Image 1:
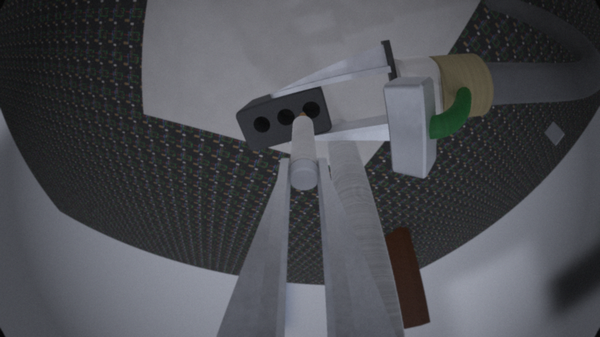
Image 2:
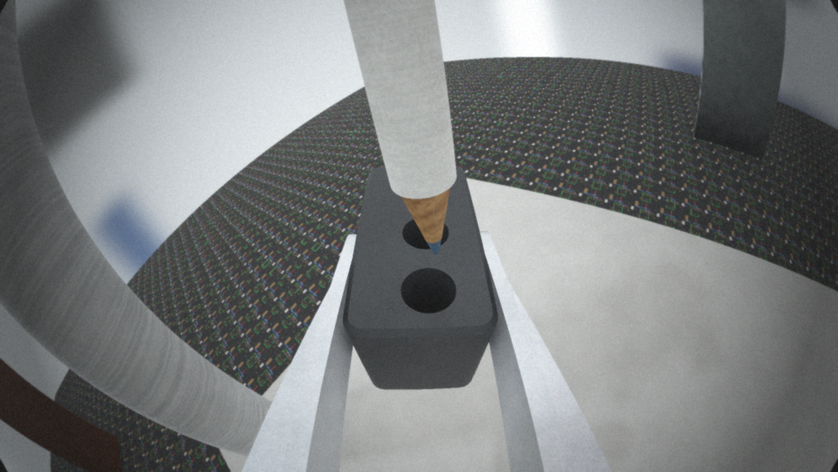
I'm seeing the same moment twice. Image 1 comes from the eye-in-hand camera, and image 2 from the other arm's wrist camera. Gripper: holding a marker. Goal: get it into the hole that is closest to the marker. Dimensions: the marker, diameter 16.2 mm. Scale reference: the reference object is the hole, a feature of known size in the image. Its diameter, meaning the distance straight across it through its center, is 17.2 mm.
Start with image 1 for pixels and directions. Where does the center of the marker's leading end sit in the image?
(302, 112)
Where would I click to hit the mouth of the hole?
(311, 110)
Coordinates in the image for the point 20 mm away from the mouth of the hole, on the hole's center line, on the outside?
(311, 115)
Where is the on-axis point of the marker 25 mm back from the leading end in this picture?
(302, 123)
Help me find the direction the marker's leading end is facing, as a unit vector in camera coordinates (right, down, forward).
[0.00, -0.61, 0.79]
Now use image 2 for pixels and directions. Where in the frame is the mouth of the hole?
(428, 289)
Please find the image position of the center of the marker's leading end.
(436, 252)
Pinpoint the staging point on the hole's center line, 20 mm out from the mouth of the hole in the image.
(429, 244)
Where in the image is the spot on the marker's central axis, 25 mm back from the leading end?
(424, 185)
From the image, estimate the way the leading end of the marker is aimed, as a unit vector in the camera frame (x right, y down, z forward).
[0.15, 0.70, 0.70]
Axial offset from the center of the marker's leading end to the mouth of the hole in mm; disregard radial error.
8.6 mm
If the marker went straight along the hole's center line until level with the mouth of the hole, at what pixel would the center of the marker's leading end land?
(435, 270)
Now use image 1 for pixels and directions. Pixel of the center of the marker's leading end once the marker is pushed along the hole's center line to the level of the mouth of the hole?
(302, 109)
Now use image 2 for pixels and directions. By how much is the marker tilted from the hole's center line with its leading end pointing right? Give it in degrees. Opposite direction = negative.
+8
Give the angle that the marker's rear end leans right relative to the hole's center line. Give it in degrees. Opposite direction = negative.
-8
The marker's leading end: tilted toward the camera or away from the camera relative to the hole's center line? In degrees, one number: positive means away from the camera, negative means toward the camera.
+1
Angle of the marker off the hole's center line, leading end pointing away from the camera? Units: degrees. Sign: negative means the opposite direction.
+1
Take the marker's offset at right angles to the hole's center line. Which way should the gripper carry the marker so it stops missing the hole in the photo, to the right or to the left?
It should carry it to the left.
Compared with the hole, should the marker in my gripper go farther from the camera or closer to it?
It should go closer to the camera.
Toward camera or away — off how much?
7.6 mm away from the camera.
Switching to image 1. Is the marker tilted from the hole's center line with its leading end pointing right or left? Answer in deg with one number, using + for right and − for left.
-3
